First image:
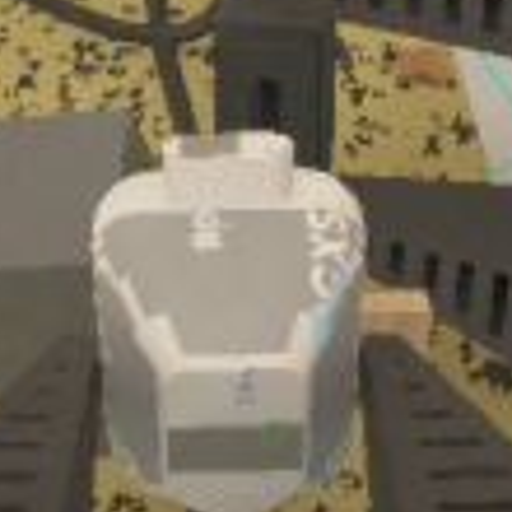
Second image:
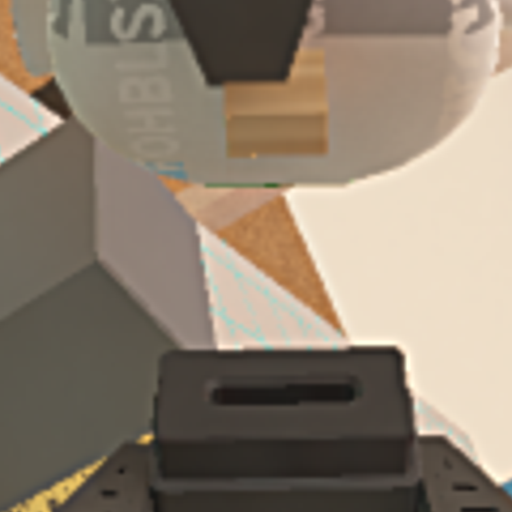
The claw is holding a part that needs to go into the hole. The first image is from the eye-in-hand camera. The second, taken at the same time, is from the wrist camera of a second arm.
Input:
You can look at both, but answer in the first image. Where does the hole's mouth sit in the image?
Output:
(267, 133)
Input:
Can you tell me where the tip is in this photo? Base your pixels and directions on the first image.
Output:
(223, 222)
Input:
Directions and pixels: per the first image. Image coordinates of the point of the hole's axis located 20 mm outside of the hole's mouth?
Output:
(252, 195)
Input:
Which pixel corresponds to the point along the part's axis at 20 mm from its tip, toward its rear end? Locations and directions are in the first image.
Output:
(228, 303)
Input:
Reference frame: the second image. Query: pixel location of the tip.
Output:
(277, 178)
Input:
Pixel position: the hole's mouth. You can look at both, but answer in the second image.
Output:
(283, 389)
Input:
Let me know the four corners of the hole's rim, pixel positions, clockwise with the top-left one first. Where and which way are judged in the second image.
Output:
(210, 381), (354, 378), (356, 398), (210, 401)
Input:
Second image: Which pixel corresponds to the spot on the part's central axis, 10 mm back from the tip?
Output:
(276, 105)
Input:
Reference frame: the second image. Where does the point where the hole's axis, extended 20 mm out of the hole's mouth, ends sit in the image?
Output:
(280, 256)
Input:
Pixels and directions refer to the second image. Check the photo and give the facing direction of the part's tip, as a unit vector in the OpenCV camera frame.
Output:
[0.03, 0.55, 0.83]
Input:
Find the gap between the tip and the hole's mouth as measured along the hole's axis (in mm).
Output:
28.2
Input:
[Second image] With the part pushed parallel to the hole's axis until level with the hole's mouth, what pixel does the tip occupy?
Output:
(282, 372)
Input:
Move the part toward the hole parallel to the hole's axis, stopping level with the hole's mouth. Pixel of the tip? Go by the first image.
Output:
(247, 132)
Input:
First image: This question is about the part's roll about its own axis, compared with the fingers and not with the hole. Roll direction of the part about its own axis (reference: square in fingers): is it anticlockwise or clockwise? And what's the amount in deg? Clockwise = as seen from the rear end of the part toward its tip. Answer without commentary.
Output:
0°
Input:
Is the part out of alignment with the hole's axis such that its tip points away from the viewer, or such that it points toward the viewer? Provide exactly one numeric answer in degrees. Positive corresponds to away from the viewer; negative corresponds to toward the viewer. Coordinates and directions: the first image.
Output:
2
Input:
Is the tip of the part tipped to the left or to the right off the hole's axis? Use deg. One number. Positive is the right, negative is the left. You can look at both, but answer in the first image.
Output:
-9
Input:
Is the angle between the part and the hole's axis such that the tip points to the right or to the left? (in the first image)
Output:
left
